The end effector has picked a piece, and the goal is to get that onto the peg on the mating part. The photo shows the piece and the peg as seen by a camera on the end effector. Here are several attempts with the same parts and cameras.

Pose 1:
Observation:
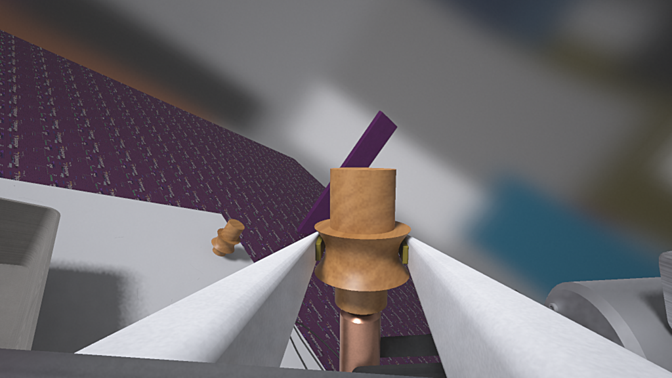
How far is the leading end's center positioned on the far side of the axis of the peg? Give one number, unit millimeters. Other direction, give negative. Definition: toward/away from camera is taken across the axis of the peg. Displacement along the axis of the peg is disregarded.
0
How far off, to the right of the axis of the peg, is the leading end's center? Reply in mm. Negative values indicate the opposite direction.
0
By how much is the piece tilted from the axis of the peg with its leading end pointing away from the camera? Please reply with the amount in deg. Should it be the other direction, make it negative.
0
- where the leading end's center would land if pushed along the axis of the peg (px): (360, 308)
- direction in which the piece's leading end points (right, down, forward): [-0.01, 0.99, 0.10]

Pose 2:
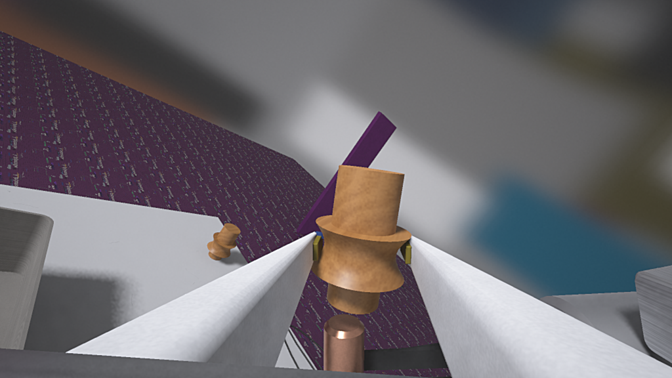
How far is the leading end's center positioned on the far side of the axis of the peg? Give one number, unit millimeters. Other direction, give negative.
0
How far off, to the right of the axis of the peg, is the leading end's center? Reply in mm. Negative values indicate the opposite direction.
4
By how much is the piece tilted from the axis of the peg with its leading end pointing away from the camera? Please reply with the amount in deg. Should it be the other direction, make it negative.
0
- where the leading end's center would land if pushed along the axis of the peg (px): (351, 322)
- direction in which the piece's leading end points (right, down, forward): [-0.13, 0.99, 0.11]

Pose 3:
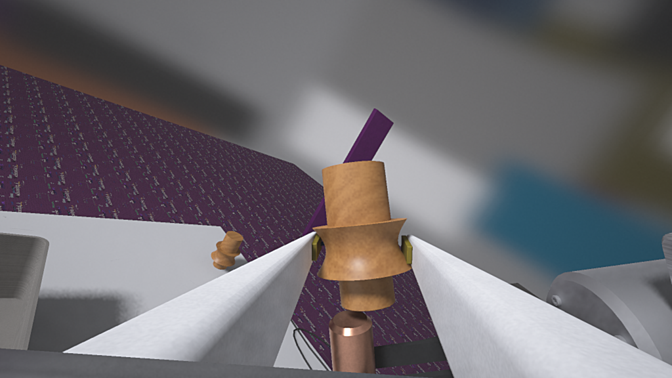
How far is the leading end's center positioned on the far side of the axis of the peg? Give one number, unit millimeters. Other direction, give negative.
4
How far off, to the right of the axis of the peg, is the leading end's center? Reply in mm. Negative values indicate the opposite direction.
9
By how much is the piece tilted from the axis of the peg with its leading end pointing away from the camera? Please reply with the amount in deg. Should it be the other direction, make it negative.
-10
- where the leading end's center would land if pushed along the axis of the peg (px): (368, 313)
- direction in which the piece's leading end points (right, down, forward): [0.11, 0.99, -0.09]

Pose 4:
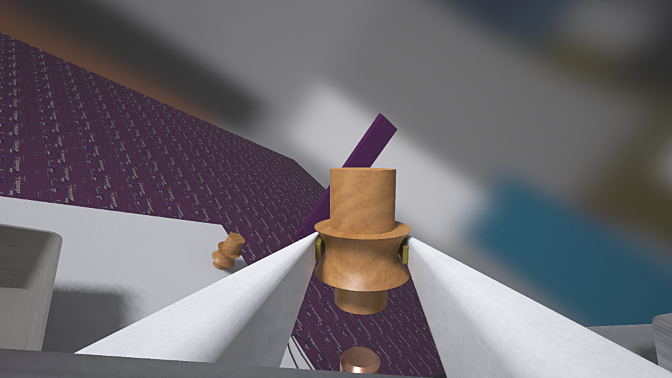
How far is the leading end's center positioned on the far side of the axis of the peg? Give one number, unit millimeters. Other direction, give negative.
0
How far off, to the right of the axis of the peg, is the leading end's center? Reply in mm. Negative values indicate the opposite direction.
0
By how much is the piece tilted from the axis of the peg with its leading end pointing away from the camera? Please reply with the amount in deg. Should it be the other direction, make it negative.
0
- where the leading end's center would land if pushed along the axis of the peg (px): (360, 356)
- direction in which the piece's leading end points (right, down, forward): [-0.01, 0.99, 0.10]

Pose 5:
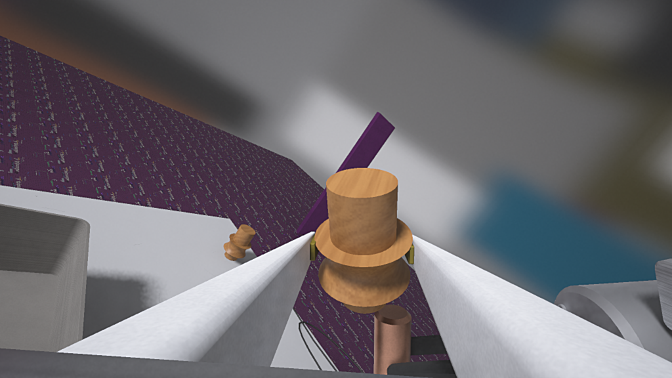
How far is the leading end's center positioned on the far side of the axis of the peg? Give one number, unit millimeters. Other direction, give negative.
-10
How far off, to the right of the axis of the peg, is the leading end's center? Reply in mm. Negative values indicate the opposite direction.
-15
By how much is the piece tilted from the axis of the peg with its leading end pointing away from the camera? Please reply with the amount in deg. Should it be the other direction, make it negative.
20
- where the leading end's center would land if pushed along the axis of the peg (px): (363, 319)
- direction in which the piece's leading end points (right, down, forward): [0.06, 0.90, 0.43]

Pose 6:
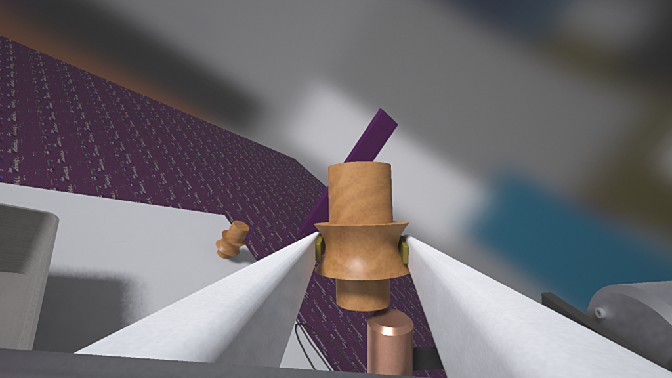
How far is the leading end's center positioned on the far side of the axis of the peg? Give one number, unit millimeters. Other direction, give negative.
7
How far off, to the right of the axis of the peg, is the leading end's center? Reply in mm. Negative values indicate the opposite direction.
-12
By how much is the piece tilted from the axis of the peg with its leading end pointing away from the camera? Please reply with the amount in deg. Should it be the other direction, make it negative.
-10
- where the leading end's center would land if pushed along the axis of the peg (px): (363, 307)
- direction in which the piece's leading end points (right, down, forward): [0.02, 1.00, -0.07]
